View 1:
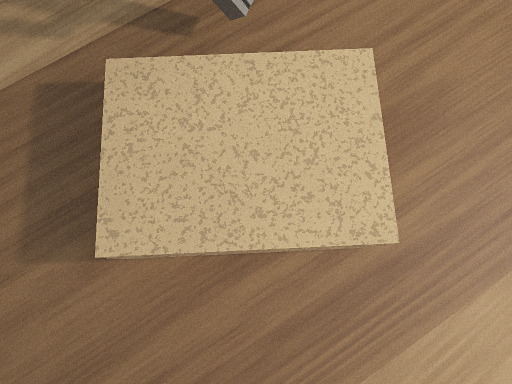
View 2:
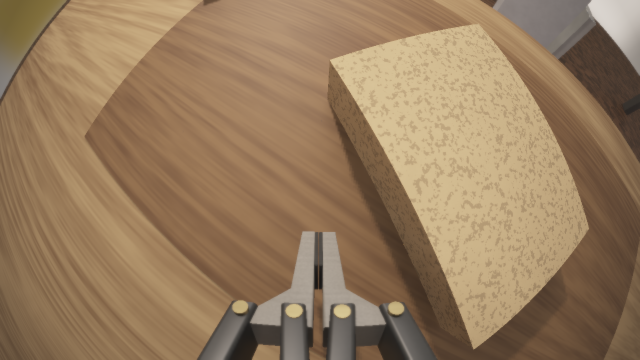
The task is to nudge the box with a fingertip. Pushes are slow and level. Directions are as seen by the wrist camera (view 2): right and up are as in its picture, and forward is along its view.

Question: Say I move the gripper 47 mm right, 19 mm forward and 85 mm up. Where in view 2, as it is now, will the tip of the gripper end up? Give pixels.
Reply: (406, 69)

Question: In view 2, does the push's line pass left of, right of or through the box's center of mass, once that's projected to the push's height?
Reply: Left of it

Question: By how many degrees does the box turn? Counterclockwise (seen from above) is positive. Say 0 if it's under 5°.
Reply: -31

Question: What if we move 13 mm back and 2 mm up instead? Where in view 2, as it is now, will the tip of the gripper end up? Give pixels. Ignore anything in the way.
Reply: (318, 249)

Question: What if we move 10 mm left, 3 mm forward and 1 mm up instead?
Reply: (294, 240)

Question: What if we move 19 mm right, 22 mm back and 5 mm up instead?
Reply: (377, 246)
